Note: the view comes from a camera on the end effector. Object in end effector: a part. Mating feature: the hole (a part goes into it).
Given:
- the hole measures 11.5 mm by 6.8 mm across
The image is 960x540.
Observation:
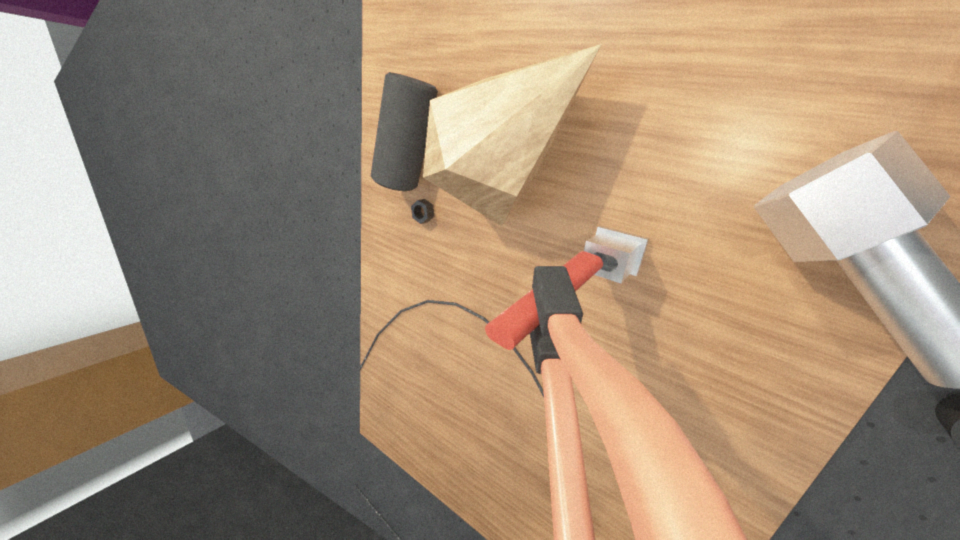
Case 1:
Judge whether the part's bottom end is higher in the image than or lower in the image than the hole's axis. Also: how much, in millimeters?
Higher, 0.5 mm
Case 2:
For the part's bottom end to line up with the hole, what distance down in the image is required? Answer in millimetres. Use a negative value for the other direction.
0.5
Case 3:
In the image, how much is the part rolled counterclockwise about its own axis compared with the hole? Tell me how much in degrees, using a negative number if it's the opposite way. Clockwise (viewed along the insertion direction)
-2
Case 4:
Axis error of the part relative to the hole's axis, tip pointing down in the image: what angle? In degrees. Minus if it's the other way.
-10
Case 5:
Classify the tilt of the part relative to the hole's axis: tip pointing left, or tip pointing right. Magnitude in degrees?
Right, 7°
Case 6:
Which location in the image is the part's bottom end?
(589, 260)
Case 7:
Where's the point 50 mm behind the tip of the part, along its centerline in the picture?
(517, 321)
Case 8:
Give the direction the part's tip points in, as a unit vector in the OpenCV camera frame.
[0.66, -0.40, 0.64]
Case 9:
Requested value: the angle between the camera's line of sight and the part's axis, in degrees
36°
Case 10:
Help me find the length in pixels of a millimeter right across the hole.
2.5
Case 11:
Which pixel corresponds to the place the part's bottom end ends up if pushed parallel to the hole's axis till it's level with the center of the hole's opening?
(592, 258)
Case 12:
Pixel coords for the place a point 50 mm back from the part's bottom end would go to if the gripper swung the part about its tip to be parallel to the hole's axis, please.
(534, 300)
